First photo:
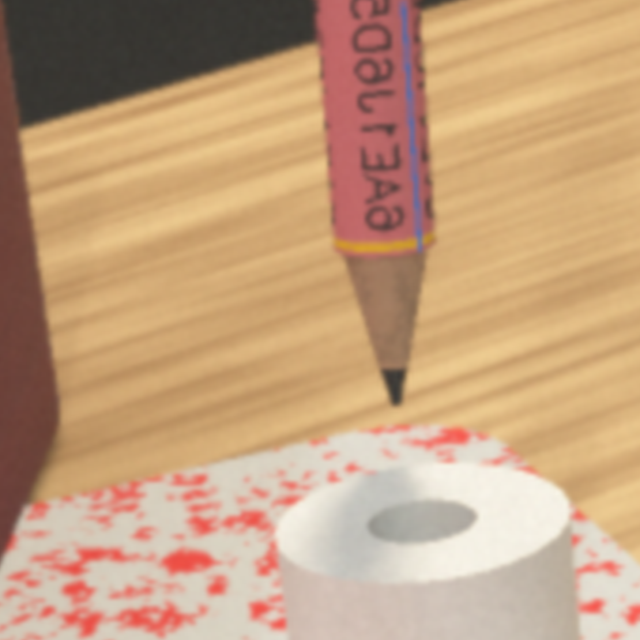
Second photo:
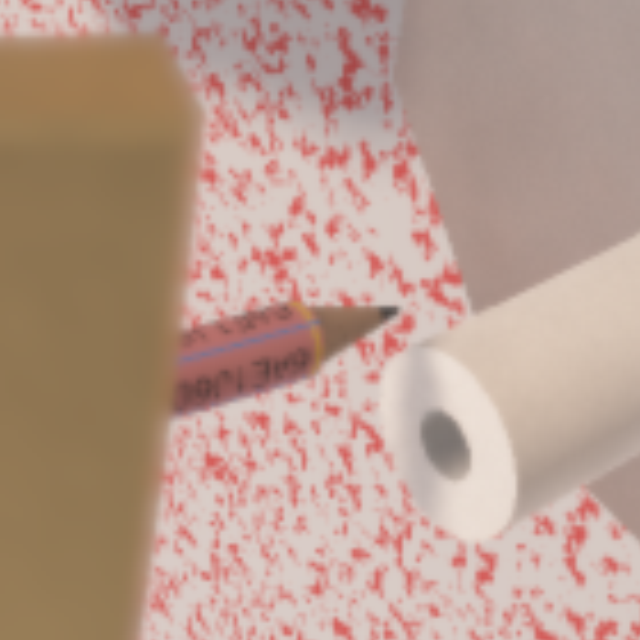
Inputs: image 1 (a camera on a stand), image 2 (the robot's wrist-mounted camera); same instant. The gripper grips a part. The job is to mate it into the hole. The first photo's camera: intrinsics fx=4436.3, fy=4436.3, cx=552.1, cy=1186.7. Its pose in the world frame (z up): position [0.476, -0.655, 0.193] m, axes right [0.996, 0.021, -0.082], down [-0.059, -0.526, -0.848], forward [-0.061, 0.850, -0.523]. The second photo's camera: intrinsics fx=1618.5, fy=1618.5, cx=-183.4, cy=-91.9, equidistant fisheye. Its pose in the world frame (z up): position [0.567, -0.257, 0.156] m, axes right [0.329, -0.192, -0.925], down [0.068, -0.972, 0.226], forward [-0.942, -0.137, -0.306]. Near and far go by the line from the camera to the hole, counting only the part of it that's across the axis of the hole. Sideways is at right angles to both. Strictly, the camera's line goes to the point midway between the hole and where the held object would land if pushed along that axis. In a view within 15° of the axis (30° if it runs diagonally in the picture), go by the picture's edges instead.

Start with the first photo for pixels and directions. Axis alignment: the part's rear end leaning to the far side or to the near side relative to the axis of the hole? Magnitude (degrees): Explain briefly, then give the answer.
If it were straight, the part would be seen about 69° from end-on
It's seen about 76° from end-on
Its rear end leans 76 - 69 = 7° to the far side, so its leading end points to the near side
So: far side, 7°

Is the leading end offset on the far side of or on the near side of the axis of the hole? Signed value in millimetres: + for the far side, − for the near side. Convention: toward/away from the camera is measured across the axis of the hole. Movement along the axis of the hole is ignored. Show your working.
The first photo: leading end at (396, 405), hole at (422, 521)
The second photo: leading end at (398, 309), hole at (445, 445)
Let g be the gap along the axis, d the offset away from the first photo's camera, and s the offset to the right in the first photo
s ≈ -1.1 mm
In the first photo it looks 9.1 mm out along the axis: 0.92 g + 0.39 d = 9.1
In the second photo it looks -14.6 mm across the axis (down is positive): -0.85 d + 0.52 s = -14.6
Solving: g = 2.9 mm, d = 16.5 mm
So: 16.5

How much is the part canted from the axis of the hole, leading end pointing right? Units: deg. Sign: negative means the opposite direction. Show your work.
Leading end at (396, 405)
20 mm back along its center line: (378, 148)
If it were straight, that would be at (369, 157)
The difference has a component of 9.0 px right
At about 13.15 px/mm, that's 9.0 / 13.15 = 0.7 mm
Its rear end leans asin(0.7 / 20) = 2° that way, so its leading end points left
So: -2

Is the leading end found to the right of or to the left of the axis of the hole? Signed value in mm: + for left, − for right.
1.1
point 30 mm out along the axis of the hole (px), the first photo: (381, 134)
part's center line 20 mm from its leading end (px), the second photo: (237, 357)
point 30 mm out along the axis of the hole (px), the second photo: (205, 559)
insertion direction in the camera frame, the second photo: [0.92, -0.23, 0.31]
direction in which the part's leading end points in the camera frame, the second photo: [0.93, -0.10, 0.34]
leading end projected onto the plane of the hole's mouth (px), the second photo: (420, 299)
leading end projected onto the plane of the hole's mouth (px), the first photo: (400, 441)
